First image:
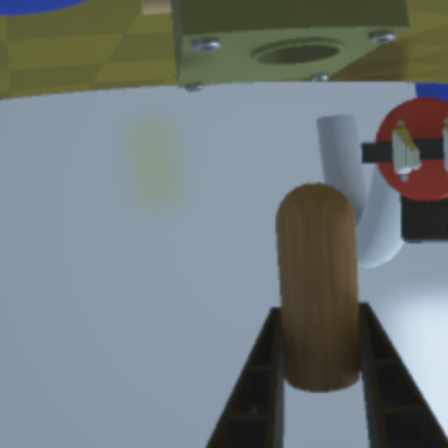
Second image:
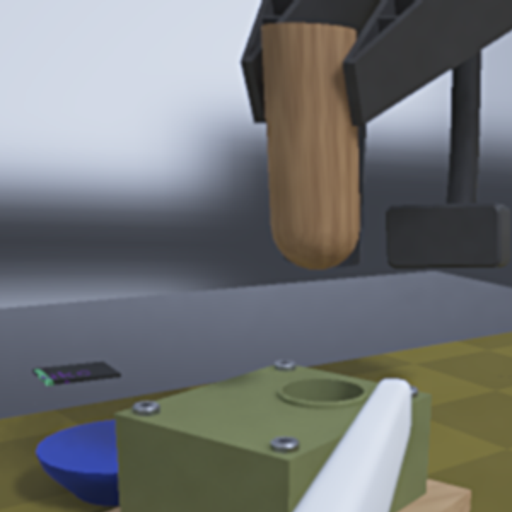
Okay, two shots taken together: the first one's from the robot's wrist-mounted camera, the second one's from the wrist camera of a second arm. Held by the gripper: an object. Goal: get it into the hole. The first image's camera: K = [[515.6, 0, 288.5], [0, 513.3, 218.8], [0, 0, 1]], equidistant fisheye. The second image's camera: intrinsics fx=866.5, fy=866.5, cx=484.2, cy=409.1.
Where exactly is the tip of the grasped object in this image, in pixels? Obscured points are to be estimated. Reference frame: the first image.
[312, 183]
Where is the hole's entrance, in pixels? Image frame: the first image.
[298, 55]
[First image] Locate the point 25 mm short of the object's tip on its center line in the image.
[317, 268]
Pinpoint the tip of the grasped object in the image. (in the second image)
[317, 268]
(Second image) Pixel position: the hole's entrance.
[323, 389]
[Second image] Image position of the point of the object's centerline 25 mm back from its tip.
[313, 172]
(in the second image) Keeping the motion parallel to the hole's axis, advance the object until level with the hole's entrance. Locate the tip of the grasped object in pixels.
[315, 396]
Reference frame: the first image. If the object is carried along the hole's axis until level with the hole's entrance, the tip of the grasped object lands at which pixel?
[299, 60]
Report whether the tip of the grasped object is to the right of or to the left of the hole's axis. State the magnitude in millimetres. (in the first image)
0 mm
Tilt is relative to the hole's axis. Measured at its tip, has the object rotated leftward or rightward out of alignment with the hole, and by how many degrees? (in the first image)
Rightward, 3°
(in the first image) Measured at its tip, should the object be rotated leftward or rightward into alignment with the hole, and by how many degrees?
Leftward, 3°
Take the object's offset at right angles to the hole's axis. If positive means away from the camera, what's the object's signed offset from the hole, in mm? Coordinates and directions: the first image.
+7 mm
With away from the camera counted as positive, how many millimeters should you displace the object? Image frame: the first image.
-7 mm
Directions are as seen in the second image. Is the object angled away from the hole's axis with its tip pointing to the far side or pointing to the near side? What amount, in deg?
1° to the near side
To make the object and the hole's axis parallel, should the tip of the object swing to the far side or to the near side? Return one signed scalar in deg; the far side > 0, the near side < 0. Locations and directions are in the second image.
1
